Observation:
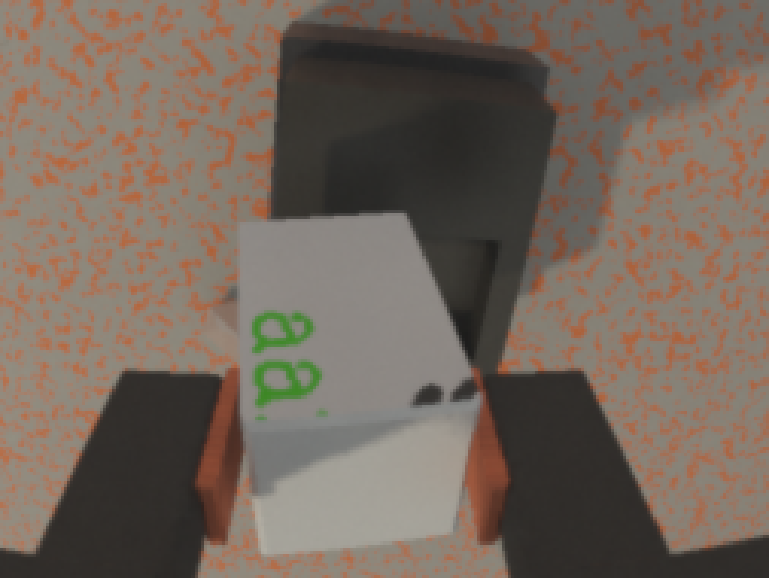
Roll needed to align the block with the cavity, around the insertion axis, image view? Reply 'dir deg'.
cw 5.7

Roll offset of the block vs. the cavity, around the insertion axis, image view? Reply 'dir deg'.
ccw 5.7

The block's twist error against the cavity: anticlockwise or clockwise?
The twist error is anticlockwise.

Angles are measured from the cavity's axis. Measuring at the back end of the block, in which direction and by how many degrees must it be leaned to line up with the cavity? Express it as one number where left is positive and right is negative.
+9.4°

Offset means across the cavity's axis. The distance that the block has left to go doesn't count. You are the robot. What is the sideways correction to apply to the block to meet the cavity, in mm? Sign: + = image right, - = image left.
+16 mm

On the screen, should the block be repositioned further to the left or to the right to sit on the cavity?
It should be repositioned further to the right.

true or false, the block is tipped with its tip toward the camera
true

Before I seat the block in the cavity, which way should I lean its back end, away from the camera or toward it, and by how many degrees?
Toward the camera, by 6.3 degrees.

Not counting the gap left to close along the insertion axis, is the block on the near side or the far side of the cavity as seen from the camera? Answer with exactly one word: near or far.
near

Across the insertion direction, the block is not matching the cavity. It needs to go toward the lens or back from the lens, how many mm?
Back from the lens, 10 mm.
